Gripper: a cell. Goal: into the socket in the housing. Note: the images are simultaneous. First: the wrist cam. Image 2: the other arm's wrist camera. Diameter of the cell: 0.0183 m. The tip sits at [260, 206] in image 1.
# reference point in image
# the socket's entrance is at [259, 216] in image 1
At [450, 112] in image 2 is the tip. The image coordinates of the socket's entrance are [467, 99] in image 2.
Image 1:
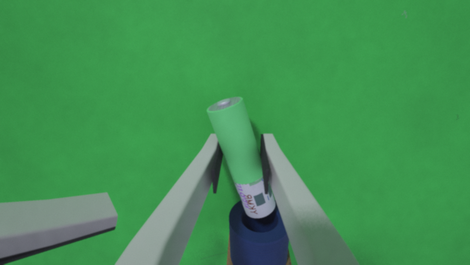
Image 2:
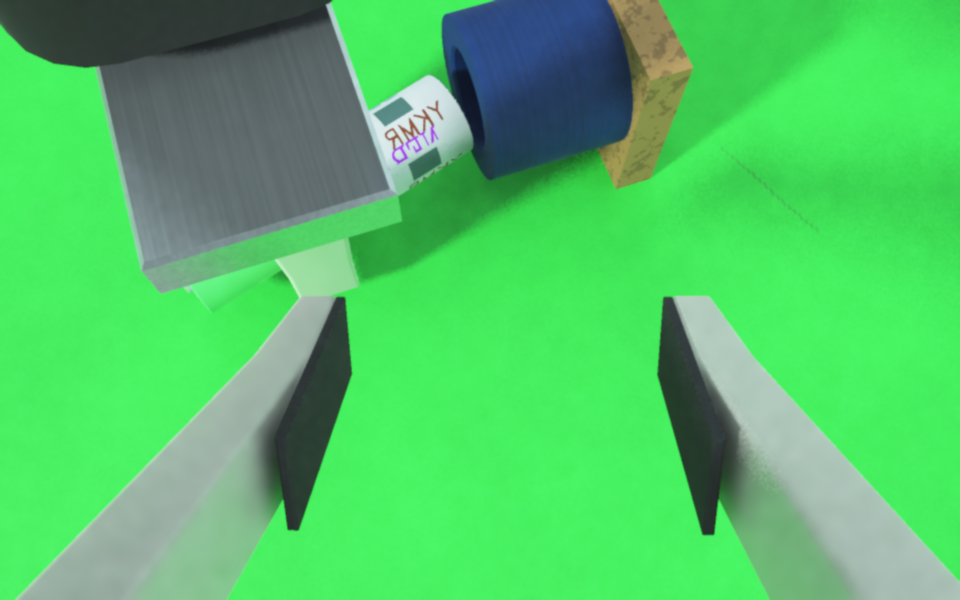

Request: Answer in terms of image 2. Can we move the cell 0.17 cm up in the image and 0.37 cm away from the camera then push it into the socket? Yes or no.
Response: No. That move goes the wrong way. Tilt the cell's tail end 14.7 degrees up in the image and 8.2 degrees away from the camera, pivoting on its tip. Move the cell 0.17 cm up in the image and 0.37 cm toward the camera. Then guide it straight in.
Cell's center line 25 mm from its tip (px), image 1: [248, 171]
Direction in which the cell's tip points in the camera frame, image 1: [0.30, 0.88, 0.37]
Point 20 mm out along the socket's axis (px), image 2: [376, 125]
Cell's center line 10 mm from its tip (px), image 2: [411, 136]
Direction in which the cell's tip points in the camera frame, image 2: [0.81, -0.55, 0.20]
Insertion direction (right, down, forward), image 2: [0.95, -0.30, 0.13]
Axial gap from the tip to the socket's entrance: 0.38 cm
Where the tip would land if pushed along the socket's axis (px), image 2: [466, 107]
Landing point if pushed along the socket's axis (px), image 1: [260, 211]
